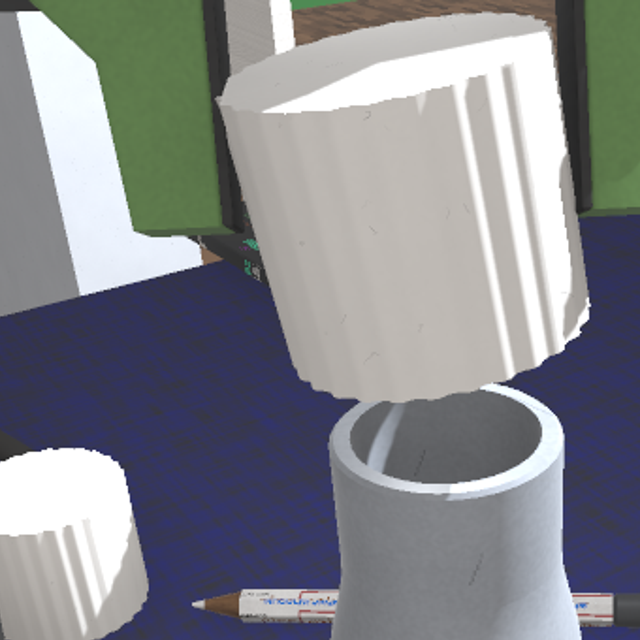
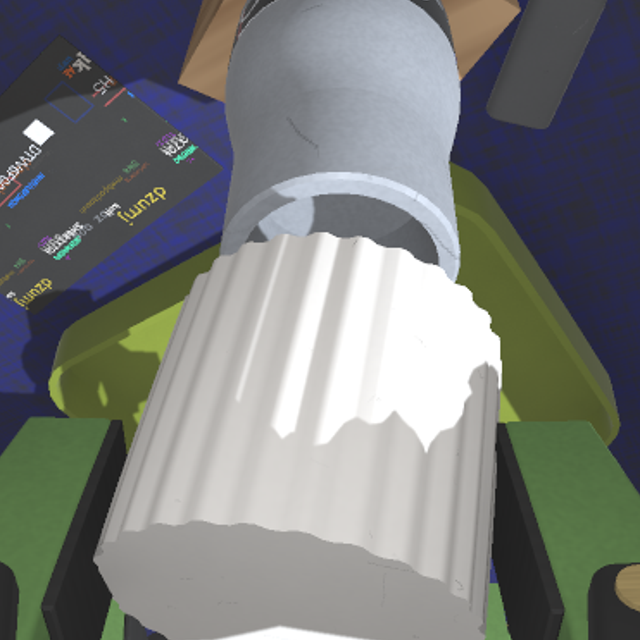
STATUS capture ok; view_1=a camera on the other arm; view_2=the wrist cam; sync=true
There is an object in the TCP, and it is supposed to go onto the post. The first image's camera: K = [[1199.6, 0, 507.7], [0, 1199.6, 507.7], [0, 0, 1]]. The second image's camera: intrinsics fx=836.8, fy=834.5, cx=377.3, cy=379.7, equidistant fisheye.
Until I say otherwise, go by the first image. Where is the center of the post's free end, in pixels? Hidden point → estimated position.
(446, 432)

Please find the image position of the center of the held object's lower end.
(440, 328)

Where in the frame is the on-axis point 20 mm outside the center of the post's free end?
(438, 276)

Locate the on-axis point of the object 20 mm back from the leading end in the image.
(403, 157)

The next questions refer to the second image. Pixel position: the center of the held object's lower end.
(338, 354)

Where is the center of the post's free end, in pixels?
(339, 268)

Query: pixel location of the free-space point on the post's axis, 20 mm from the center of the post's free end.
(338, 408)

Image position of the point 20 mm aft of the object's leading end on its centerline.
(305, 518)

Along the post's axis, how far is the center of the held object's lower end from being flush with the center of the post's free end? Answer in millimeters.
13.4 mm

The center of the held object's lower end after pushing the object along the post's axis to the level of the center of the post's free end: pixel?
(339, 264)

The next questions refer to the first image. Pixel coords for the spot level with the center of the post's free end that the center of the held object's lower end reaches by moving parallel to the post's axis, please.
(445, 429)

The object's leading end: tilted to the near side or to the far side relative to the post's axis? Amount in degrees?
1° to the near side

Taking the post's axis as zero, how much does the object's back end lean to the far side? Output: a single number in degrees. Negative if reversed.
+1

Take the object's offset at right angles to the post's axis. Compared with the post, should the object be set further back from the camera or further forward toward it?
Further forward

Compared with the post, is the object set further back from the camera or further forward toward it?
Further back
